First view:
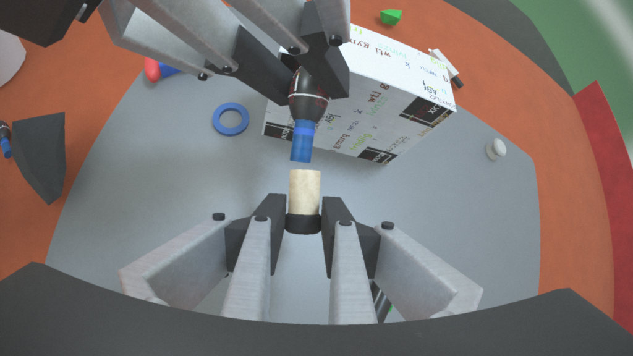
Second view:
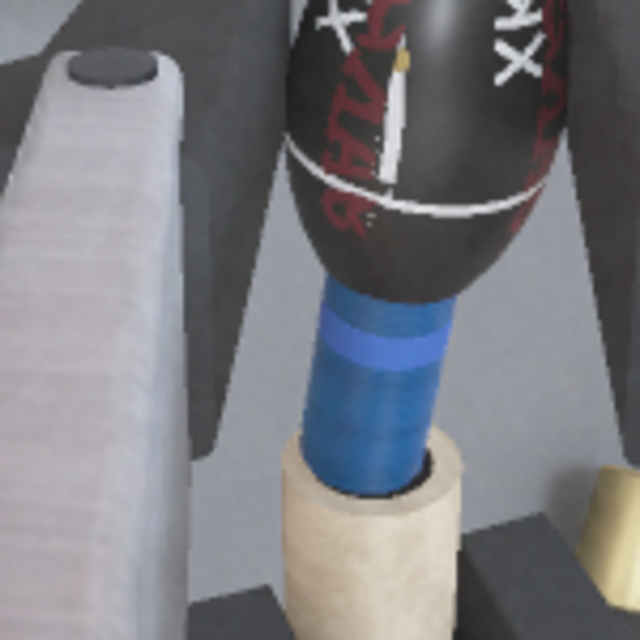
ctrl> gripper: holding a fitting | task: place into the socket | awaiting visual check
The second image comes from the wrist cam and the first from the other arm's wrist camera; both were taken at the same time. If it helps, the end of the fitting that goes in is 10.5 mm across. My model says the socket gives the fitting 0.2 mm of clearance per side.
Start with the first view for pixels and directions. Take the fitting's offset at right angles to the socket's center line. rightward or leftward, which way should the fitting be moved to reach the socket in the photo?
rightward

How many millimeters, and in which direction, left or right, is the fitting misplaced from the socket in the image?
2.8 mm, left

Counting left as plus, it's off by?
2.8 mm

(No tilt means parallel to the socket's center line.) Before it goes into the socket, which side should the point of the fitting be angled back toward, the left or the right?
It should be angled back toward the right.

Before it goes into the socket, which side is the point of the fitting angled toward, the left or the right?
It's angled toward the left.

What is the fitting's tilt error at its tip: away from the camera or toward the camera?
The tip is off by 6° away from the camera.

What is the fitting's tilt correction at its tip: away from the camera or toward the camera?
The tip needs 6° toward the camera.

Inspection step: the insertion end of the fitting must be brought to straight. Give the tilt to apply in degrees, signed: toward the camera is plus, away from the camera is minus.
6°

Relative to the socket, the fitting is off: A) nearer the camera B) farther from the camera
A
